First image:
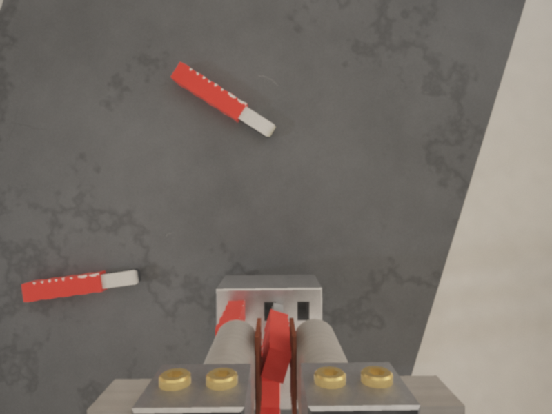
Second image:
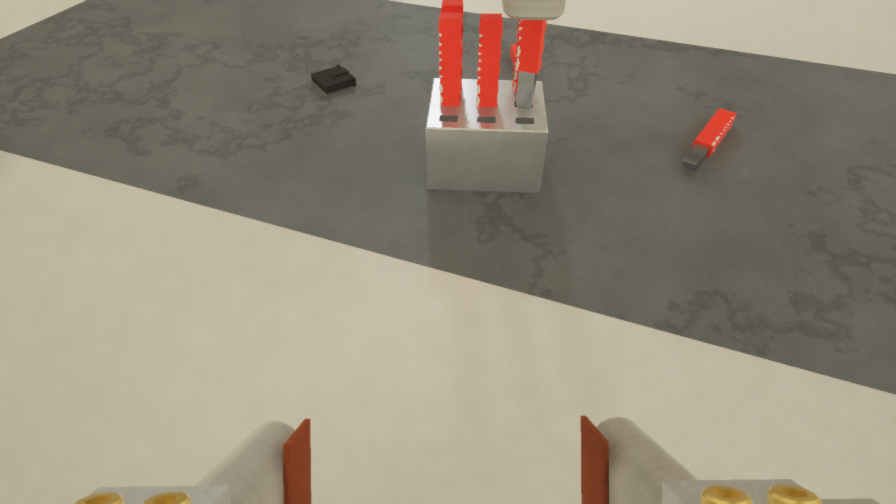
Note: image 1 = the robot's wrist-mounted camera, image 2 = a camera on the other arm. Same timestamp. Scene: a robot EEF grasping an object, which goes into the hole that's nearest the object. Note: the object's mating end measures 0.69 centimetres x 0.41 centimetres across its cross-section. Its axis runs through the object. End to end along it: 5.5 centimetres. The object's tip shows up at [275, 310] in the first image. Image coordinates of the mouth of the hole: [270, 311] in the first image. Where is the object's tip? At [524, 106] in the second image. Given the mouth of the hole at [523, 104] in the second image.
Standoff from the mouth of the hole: 0.2 mm
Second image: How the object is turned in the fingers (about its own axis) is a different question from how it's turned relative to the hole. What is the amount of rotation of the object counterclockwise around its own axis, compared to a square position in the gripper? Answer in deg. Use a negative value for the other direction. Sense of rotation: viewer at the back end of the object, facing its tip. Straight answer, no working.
-18
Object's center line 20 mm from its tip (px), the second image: [529, 62]
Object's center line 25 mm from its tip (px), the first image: [275, 330]
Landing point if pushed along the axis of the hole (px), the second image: [524, 106]
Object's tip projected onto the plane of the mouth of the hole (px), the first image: [275, 310]
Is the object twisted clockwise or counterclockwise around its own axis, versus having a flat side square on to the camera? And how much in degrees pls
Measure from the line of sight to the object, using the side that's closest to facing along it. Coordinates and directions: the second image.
Unclear from this view: probably between 35 degrees clockwise and 5 degrees clockwise. I'd look again from closer, or from another side.
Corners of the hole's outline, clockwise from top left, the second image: [514, 101], [532, 101], [532, 107], [514, 106]
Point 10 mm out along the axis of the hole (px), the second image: [525, 83]
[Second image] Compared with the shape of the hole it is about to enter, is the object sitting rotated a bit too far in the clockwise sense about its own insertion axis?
Yes
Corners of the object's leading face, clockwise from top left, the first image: [273, 303], [281, 305], [277, 318], [270, 315]
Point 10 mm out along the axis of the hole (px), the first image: [269, 318]
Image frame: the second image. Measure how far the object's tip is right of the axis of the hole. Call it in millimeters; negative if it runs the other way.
0.4
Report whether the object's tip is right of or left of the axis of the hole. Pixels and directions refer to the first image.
Right
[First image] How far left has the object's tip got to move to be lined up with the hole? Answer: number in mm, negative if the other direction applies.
2.3
